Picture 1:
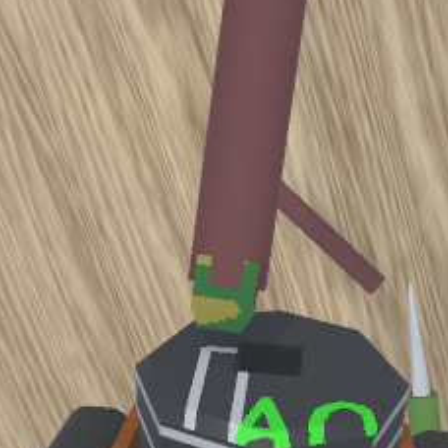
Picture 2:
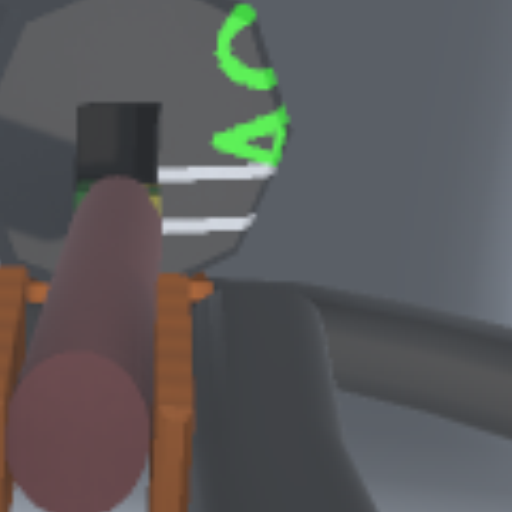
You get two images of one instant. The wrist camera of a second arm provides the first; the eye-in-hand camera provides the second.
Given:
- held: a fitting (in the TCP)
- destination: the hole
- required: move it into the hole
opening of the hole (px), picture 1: [269, 357]
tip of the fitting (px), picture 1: [221, 328]
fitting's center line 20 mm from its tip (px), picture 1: [245, 150]
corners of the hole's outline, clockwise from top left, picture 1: [240, 341], [300, 345], [299, 375], [235, 370]
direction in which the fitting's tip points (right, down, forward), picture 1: [-0.15, 0.98, 0.14]
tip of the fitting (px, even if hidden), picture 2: [119, 219]
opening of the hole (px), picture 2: [118, 146]
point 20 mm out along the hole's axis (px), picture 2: [210, 201]
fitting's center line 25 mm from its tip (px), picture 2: [107, 278]
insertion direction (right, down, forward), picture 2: [-0.37, -0.25, 0.90]
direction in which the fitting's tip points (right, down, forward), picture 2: [0.01, -0.17, 0.99]
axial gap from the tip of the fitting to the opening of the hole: 2.9 mm
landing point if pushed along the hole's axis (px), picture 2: [107, 211]
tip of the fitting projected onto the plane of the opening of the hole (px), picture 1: [220, 351]
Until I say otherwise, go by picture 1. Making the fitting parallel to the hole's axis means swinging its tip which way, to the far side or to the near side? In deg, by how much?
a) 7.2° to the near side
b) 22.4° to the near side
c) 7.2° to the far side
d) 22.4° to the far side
d
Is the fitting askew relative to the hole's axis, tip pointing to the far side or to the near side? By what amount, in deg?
near side, 22.4°
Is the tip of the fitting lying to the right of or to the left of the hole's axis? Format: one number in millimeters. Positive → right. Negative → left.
-5.6
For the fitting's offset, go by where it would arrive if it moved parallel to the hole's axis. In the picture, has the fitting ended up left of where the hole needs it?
Yes
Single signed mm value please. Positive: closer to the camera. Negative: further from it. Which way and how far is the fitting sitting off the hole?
-1.0
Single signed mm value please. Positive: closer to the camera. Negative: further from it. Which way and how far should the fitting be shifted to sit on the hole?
1.0
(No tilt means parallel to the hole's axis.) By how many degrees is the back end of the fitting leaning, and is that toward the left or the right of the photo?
5.5°, toward the right.
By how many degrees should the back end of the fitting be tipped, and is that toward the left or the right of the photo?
5.5°, toward the left.
